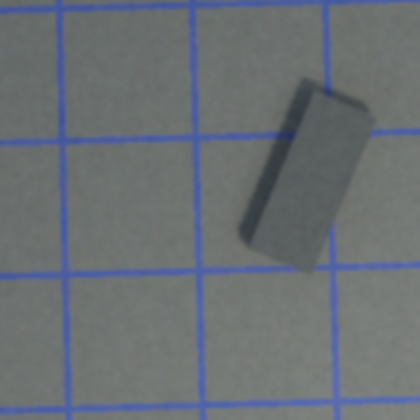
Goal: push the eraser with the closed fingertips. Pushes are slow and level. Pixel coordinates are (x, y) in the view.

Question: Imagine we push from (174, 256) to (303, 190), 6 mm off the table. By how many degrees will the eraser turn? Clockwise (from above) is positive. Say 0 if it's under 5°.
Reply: -18
